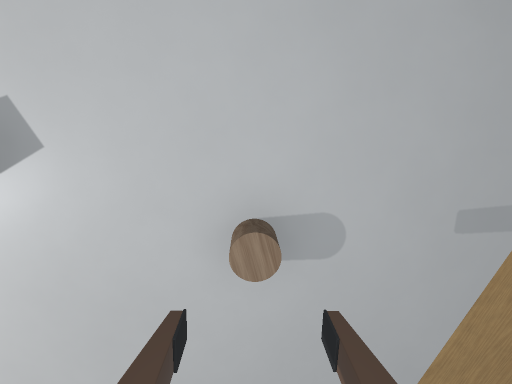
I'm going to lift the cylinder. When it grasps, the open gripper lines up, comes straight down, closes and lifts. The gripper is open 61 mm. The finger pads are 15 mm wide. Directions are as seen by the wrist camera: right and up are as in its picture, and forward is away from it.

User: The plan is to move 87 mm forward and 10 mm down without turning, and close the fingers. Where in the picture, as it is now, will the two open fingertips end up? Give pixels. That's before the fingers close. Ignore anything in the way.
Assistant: [215, 281] and [294, 282]

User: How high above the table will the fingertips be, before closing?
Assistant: 22 mm

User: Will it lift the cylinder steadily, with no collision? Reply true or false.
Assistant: false
